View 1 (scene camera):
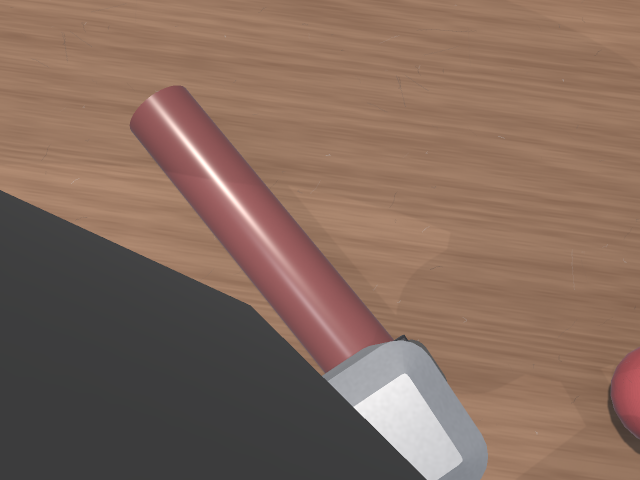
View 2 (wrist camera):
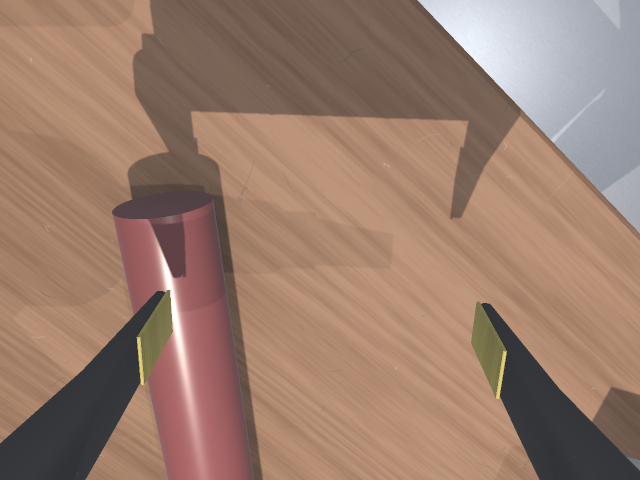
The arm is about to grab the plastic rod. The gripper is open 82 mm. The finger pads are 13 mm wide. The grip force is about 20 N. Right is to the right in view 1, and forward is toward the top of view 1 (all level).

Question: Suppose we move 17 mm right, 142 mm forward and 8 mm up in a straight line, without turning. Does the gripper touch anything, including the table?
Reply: No.
